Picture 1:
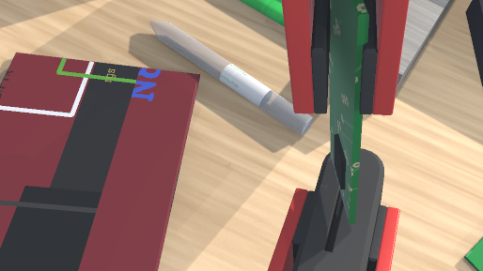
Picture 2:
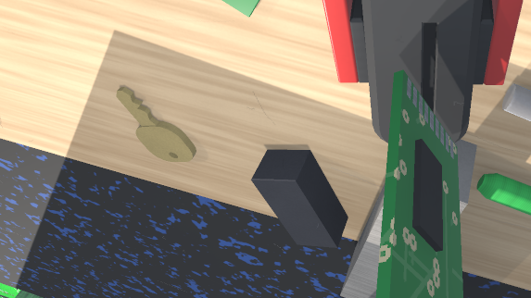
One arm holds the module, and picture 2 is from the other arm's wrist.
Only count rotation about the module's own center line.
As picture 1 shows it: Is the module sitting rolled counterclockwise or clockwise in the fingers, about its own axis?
Counterclockwise
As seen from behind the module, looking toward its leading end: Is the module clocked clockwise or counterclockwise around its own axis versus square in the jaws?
Counterclockwise
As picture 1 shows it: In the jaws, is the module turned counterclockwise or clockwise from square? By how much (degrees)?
14 degrees counterclockwise
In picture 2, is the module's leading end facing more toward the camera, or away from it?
Away
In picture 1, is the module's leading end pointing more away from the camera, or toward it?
Away
